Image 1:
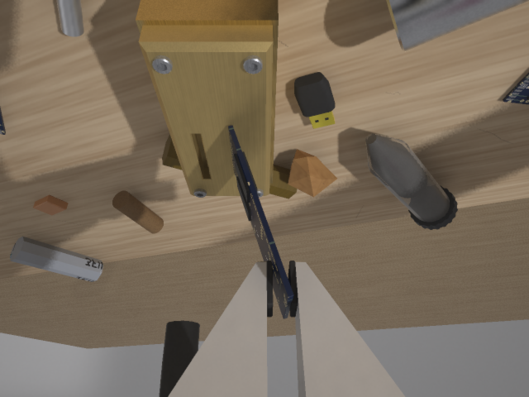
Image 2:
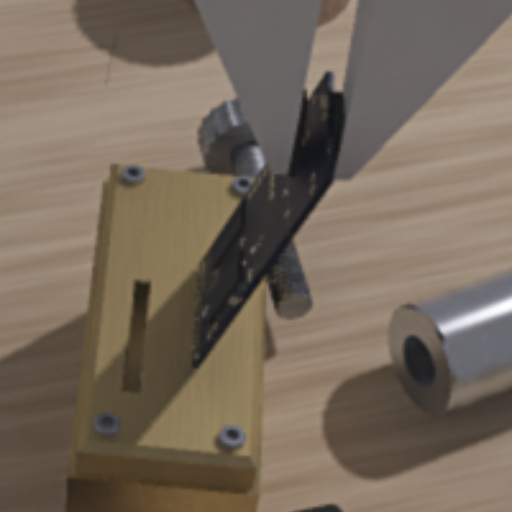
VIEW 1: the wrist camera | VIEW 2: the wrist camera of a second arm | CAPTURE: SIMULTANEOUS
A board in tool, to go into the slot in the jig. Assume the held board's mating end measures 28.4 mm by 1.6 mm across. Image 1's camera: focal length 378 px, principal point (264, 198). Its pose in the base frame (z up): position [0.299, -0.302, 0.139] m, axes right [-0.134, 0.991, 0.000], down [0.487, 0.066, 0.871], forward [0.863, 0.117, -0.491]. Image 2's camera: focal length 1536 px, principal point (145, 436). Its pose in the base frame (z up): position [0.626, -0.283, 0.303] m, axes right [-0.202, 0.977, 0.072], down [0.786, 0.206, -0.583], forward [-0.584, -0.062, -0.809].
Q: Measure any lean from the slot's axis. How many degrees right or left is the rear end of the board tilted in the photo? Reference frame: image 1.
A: 18° right.
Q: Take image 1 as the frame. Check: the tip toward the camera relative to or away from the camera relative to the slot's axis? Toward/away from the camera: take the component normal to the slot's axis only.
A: toward
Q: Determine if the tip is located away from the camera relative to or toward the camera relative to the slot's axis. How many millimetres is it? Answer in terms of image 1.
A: toward, 8.2 mm
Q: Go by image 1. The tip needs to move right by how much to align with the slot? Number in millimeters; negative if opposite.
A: -11.4
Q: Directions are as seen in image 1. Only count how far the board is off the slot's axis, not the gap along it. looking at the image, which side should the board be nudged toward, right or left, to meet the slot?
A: left
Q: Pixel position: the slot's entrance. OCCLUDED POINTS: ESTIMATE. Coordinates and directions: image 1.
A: (201, 159)
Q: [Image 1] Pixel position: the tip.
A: (233, 150)
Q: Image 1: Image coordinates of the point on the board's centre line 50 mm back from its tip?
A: (276, 275)
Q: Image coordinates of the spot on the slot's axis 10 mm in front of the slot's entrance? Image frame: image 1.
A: (199, 181)
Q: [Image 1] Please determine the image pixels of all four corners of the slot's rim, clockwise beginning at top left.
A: (191, 134), (200, 134), (210, 180), (203, 180)
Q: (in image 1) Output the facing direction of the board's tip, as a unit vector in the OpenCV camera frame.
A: [-0.31, -0.83, 0.46]
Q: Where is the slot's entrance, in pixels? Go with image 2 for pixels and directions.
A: (137, 334)
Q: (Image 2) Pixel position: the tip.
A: (198, 316)
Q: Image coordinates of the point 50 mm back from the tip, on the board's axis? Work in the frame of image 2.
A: (304, 161)
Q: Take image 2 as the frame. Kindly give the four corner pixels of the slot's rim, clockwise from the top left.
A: (134, 280), (149, 281), (139, 391), (123, 390)
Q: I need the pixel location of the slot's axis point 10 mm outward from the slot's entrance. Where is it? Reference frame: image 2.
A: (140, 303)
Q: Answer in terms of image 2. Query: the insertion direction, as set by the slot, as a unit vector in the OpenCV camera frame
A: [-0.07, 0.58, 0.81]
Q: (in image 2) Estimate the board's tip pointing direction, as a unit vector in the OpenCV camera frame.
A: [-0.37, 0.52, 0.77]
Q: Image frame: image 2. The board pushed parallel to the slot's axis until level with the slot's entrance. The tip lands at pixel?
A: (197, 317)
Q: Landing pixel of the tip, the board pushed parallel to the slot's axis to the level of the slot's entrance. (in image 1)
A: (233, 149)
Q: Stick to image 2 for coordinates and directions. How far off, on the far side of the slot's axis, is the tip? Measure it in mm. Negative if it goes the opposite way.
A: 6.8
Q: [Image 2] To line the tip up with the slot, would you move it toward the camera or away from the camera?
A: toward
